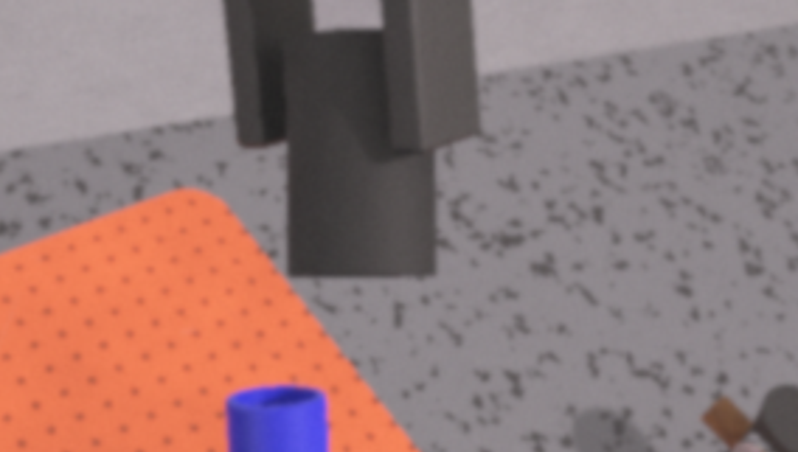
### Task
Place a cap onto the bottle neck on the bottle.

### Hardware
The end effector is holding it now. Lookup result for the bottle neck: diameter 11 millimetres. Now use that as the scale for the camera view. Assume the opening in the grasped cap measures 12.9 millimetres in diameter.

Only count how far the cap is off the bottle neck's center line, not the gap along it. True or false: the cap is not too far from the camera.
False
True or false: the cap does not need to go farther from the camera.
True
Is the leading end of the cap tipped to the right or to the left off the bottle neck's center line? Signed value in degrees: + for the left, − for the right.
3
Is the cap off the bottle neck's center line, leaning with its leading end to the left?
Yes
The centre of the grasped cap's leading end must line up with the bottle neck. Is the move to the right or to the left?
Left
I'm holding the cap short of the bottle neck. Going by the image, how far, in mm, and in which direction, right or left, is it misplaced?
10.3 mm, right
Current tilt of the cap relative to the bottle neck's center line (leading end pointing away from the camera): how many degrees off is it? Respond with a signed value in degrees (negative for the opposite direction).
-8
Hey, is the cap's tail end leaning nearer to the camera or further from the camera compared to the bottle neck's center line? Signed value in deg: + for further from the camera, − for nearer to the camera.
8
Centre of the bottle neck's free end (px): [275, 396]
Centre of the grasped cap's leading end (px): [361, 277]
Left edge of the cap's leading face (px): [286, 277]
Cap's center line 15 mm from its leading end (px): [360, 148]
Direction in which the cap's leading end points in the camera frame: [0.00, 1.00, -0.09]
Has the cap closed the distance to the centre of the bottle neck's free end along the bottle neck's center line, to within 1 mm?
No
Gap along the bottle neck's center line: 1.10 cm
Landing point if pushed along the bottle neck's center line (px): [366, 370]
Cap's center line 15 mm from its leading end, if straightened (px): [355, 148]
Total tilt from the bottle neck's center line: 9°
